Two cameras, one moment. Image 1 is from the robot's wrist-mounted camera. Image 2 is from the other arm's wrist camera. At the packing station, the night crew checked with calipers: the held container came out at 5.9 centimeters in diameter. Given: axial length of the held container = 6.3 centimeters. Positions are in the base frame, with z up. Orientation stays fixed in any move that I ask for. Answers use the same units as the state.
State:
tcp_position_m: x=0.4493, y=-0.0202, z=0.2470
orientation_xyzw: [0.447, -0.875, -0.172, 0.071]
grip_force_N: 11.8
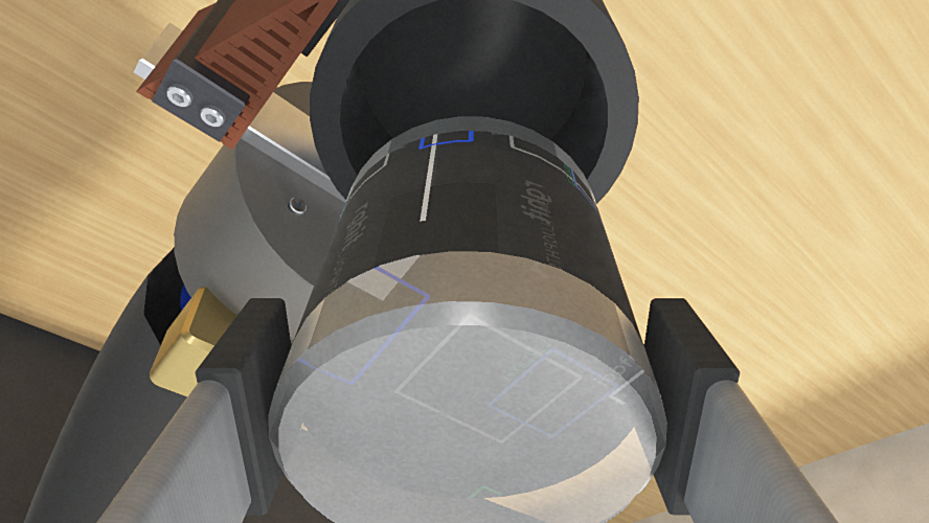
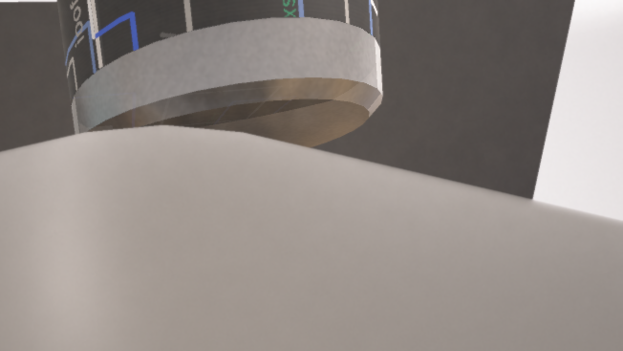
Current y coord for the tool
-0.0202 m

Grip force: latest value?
11.8 N

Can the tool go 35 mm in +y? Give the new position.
x=0.4493, y=0.0148, z=0.2470
